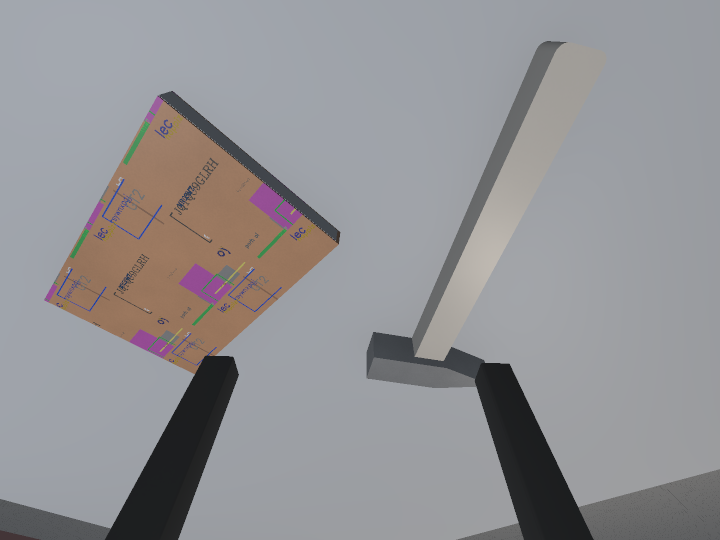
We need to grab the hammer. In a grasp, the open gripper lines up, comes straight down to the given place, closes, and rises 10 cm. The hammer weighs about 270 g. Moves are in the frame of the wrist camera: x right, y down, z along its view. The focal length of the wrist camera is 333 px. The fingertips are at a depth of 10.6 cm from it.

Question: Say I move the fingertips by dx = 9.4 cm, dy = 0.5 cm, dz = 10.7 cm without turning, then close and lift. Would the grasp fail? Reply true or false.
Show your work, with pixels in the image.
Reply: Open fingertips: [444, 325] and [564, 328]
Their height above the table: 0.5 cm
Way in: a finger hits the hammer at [435, 332].
Answer: true

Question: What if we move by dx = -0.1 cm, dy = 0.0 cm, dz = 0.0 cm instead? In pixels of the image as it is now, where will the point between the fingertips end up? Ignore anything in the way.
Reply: [352, 369]

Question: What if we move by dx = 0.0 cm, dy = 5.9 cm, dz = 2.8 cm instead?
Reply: [357, 495]

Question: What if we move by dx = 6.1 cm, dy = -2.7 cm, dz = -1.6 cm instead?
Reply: [581, 288]

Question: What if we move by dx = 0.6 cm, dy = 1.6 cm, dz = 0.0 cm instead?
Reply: [377, 419]
